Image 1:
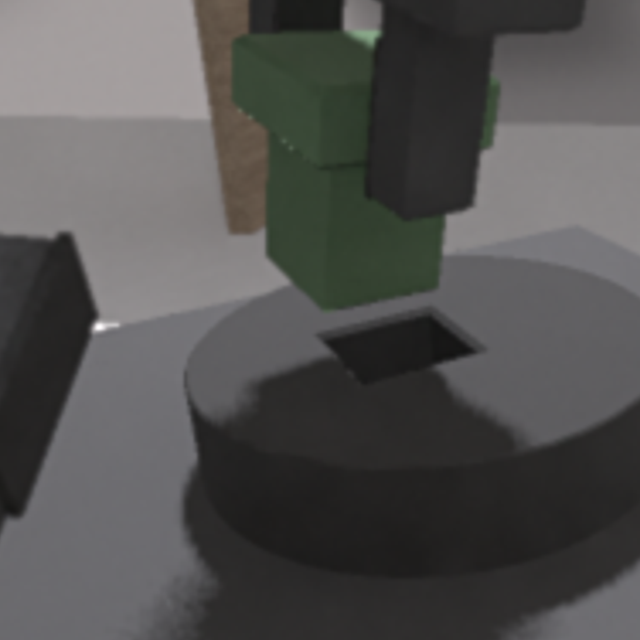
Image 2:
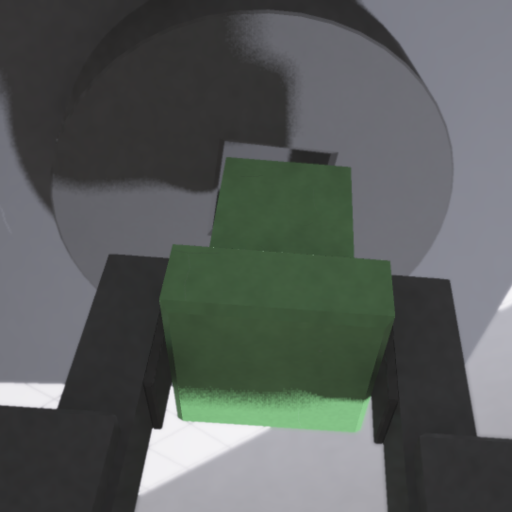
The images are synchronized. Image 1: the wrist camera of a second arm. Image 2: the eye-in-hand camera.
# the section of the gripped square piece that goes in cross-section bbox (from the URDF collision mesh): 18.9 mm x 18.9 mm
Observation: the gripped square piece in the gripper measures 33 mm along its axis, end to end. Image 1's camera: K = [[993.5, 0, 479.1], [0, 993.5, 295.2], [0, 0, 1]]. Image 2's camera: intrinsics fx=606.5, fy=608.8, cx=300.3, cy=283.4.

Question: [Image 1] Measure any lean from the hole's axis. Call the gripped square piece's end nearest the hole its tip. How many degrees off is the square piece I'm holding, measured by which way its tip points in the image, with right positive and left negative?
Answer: -9°
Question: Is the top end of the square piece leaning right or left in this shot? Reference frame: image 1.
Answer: Right.
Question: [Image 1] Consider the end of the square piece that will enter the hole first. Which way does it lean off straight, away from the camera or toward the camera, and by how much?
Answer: Away from the camera, 6°
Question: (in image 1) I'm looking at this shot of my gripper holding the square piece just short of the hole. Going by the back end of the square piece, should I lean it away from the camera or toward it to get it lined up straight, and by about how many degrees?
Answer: Away from the camera, 6°
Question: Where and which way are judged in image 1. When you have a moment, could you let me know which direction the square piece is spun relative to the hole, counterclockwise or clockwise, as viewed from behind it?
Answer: Counterclockwise
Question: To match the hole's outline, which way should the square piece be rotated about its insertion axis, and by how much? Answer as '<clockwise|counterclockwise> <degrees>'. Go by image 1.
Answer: clockwise 8
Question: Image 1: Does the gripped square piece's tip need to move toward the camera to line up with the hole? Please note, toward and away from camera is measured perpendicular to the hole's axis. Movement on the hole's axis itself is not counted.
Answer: no
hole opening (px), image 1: [399, 342]
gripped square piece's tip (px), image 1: [350, 276]
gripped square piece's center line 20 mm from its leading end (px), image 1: [358, 148]
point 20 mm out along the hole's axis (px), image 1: [388, 220]
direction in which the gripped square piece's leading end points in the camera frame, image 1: [-0.12, 0.88, 0.45]
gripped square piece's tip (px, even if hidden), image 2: [285, 206]
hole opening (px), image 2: [270, 195]
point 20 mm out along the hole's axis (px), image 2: [282, 267]
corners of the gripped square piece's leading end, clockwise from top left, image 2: [231, 158], [345, 167], [332, 248], [232, 240]
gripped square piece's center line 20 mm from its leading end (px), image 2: [278, 300]
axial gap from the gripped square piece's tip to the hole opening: 12.5 mm
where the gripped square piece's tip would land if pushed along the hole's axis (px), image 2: [277, 164]
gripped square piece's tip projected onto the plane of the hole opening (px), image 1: [358, 352]
